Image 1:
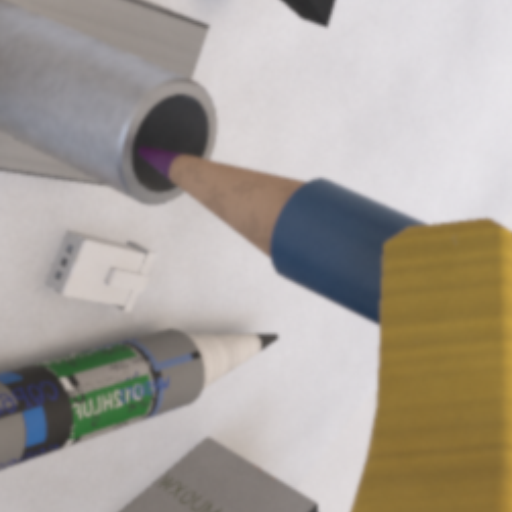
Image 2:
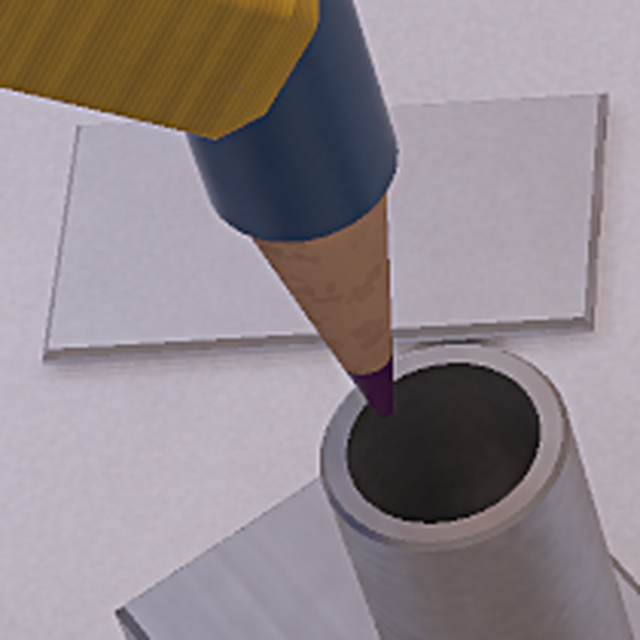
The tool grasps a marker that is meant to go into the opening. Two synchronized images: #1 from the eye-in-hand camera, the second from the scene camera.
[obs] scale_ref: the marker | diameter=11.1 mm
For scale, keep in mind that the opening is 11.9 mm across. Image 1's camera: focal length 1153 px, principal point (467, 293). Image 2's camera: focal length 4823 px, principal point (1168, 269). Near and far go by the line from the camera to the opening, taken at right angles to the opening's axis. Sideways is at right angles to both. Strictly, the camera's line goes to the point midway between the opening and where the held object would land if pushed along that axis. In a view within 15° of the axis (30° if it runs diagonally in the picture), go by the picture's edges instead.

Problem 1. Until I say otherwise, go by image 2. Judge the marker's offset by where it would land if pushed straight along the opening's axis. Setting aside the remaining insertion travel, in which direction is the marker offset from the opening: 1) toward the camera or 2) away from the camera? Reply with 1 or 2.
2
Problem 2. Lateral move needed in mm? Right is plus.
3 mm
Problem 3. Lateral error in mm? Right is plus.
-3 mm
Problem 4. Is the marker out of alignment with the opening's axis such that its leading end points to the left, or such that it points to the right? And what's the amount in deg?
0 degrees
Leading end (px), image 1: (141, 150)
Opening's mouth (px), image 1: (171, 143)
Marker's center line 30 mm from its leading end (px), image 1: (350, 249)
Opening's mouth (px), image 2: (443, 442)
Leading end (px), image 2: (384, 409)
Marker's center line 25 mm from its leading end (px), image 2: (298, 156)
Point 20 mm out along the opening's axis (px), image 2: (376, 242)
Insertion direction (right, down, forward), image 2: [0.07, 0.60, 0.80]
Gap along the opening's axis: 0 mm
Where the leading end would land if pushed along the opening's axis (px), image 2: (385, 411)
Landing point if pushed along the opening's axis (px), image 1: (141, 150)
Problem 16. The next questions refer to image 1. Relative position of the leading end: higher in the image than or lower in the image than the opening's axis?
Lower
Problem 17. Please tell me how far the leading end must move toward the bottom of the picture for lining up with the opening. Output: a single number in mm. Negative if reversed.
-2
